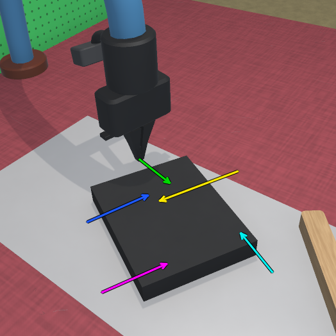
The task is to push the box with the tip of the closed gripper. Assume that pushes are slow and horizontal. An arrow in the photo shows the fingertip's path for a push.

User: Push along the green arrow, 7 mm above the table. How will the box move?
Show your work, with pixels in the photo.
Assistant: The push goes from (139, 159) to (169, 182).
In the photo, it goes mostly right.
The center of mass is at (168, 218).
The push's line passes above the center of mass.
Pushing right, above the center of mass, turns it clockwise.
Answer: It slides, and turns clockwise by about 5° (seen from above).
